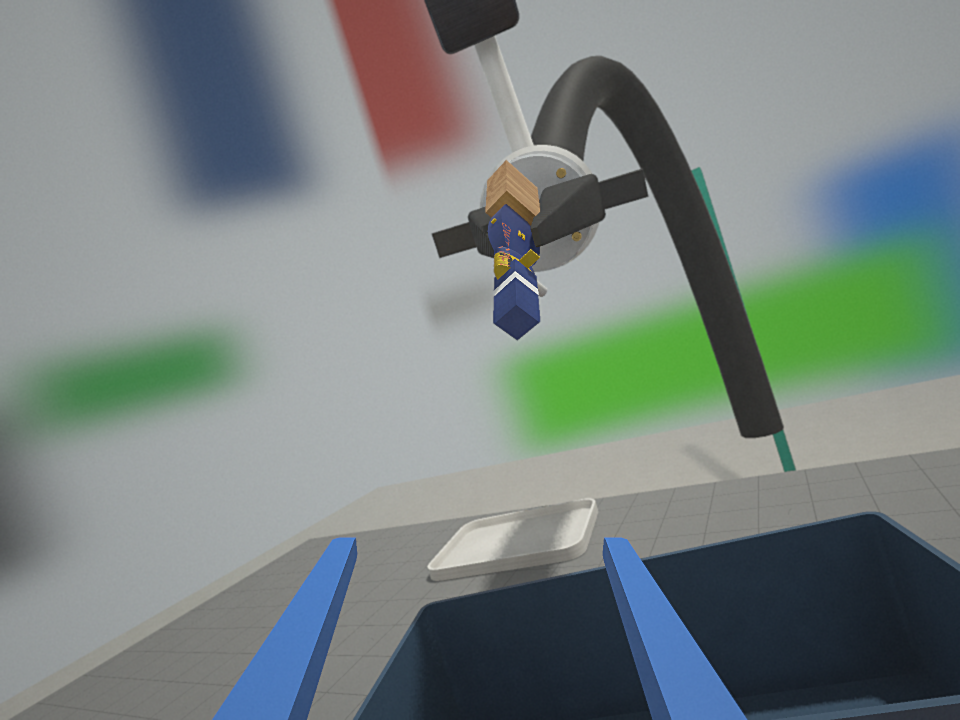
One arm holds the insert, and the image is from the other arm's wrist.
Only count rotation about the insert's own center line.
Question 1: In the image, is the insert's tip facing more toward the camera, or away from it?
toward
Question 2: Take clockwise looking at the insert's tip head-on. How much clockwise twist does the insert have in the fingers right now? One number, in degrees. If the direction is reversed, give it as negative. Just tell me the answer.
-29.7
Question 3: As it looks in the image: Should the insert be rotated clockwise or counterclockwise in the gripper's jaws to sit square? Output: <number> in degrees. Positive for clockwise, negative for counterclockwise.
29.7
